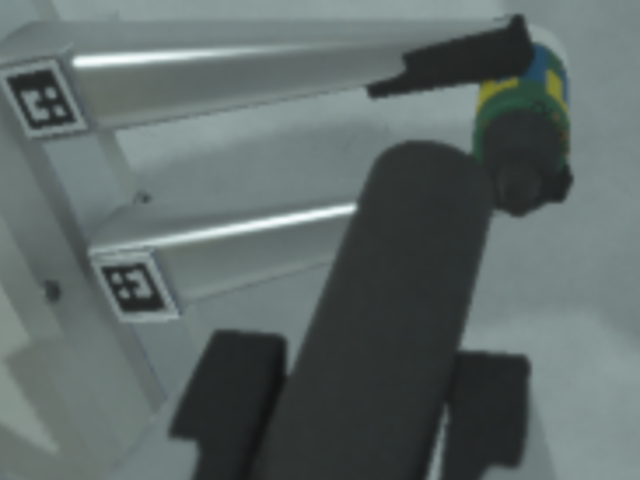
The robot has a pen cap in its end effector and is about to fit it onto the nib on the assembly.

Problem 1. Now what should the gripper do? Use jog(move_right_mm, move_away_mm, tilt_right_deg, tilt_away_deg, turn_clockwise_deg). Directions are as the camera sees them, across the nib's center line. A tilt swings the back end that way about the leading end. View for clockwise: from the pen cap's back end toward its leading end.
jog(12.7, 8.2, 5, -13, 0)
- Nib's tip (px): (517, 206)
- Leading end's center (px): (431, 190)
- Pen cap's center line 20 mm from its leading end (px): (399, 291)
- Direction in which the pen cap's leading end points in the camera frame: [0.17, -0.57, 0.80]
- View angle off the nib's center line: 29°
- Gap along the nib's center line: 13 mm
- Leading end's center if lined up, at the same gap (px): (515, 252)
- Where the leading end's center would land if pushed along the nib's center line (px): (439, 148)
